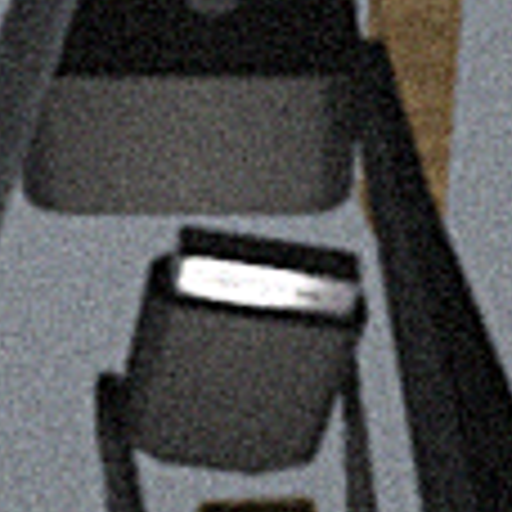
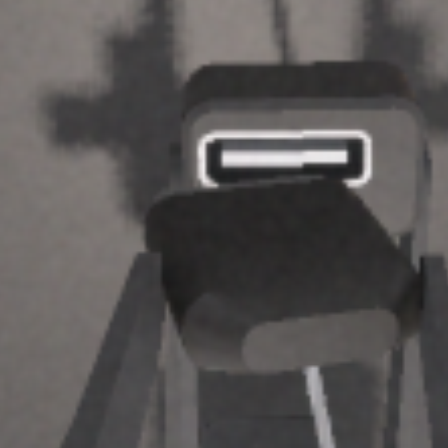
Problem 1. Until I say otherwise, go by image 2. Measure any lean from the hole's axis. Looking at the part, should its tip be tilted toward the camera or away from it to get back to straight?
away
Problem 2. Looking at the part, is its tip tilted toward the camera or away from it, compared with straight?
toward
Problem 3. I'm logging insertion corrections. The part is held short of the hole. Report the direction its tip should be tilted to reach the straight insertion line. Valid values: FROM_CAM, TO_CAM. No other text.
FROM_CAM
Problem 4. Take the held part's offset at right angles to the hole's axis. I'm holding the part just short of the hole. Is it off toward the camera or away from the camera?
It's off toward the camera.
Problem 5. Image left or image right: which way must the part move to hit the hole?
Image right
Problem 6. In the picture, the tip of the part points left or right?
left
